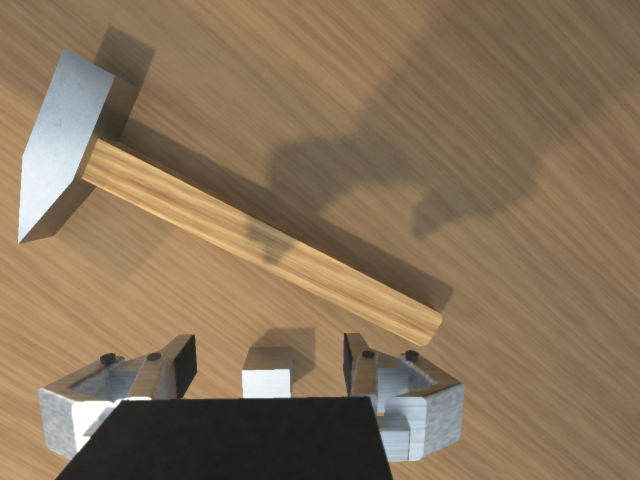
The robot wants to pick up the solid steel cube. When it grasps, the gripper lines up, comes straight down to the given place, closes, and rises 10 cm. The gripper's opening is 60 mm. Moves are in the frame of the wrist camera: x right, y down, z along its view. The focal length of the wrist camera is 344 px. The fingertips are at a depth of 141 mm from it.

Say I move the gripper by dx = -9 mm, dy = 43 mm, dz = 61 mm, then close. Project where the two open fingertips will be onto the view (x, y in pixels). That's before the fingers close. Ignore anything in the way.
(219, 392) and (321, 390)

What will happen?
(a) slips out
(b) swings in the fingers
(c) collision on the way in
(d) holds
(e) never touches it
d

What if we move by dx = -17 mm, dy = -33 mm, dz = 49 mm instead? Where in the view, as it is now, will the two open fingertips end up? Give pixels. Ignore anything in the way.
(196, 264) and (306, 264)

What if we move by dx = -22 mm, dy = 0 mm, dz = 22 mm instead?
(165, 338) and (294, 337)
